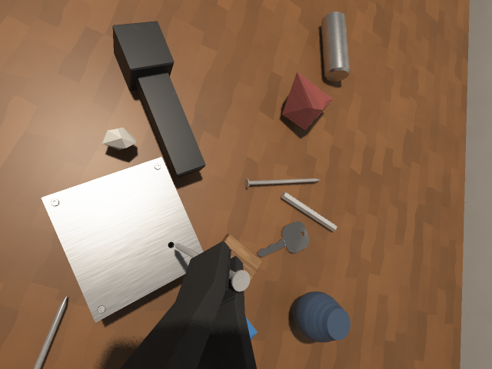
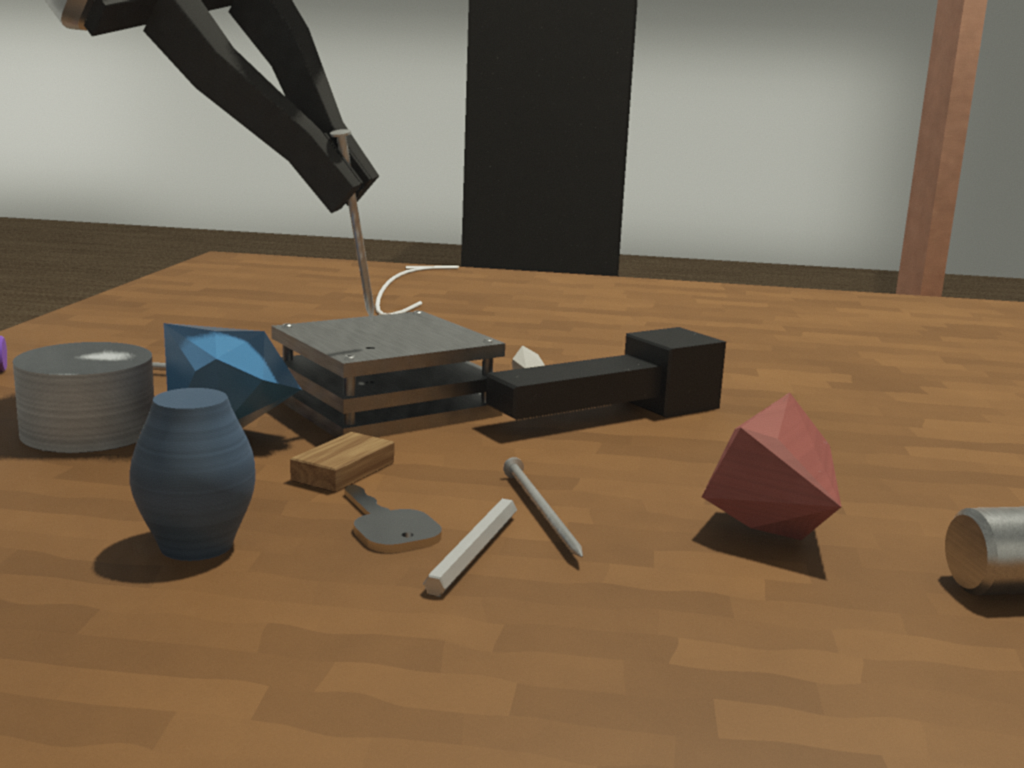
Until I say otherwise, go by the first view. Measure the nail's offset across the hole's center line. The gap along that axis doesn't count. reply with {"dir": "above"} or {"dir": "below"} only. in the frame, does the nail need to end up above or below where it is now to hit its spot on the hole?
{"dir": "below"}
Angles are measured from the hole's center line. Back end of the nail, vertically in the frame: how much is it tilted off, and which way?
9°, down
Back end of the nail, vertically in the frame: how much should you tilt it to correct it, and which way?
9°, up
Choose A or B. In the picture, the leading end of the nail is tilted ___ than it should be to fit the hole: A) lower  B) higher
B
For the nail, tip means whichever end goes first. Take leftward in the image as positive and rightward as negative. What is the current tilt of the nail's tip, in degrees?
9°
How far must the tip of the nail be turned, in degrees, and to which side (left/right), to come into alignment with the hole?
9 degrees, right
